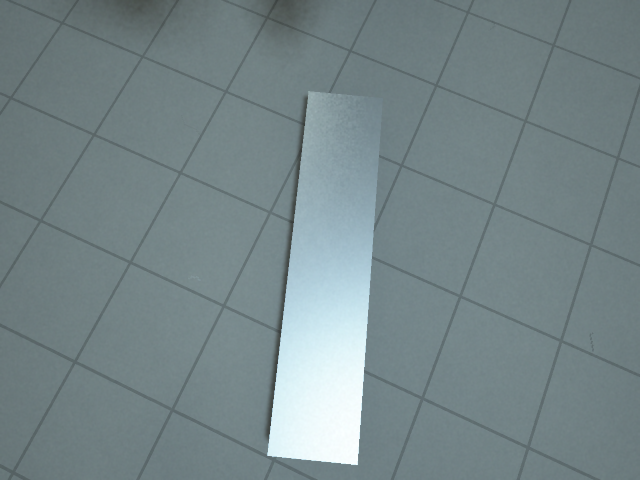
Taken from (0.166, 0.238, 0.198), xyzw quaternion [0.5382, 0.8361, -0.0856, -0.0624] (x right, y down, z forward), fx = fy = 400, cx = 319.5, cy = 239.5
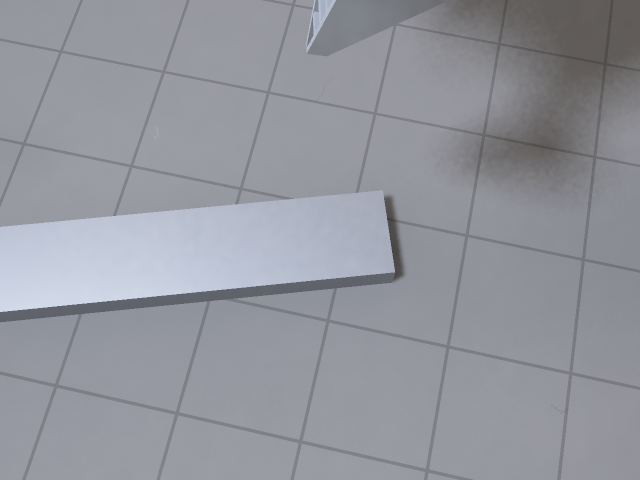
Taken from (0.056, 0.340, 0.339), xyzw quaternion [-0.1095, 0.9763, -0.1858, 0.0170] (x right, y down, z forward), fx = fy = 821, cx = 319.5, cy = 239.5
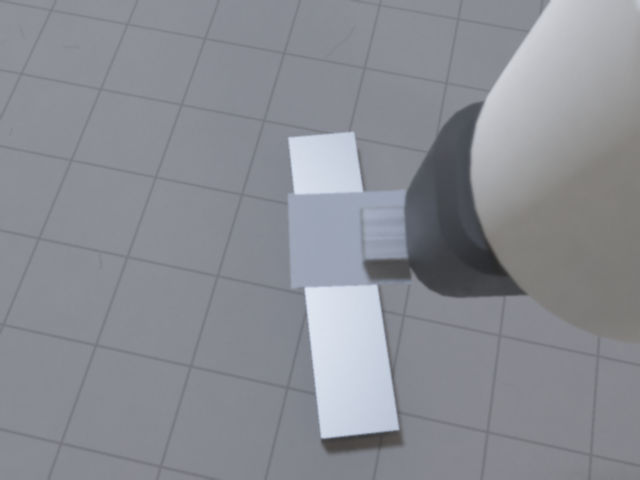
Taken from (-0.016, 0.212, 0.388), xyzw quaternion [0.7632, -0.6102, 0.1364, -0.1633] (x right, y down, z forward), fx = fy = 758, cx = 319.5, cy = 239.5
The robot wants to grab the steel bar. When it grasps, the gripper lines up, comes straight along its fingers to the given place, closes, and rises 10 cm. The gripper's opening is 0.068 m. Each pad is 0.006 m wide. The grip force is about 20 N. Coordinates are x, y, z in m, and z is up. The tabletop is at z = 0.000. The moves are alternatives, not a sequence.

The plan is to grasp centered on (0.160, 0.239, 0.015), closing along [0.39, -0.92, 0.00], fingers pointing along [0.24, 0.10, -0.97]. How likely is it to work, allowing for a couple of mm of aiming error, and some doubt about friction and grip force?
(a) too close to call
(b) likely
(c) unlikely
a

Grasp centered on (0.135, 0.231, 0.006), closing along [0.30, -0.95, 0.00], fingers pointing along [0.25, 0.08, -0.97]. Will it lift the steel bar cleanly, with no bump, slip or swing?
Yes

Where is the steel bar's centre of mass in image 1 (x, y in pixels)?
(330, 262)

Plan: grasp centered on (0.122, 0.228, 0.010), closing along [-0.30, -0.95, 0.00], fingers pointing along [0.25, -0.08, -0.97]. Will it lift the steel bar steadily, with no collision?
No

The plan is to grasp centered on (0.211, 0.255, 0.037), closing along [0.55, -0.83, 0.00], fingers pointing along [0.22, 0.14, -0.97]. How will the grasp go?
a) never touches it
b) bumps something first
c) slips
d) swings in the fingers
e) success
a

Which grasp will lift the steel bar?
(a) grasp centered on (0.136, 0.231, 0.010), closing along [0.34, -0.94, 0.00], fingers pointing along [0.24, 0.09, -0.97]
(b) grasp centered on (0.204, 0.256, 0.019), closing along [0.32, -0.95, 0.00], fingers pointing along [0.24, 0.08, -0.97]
(a)
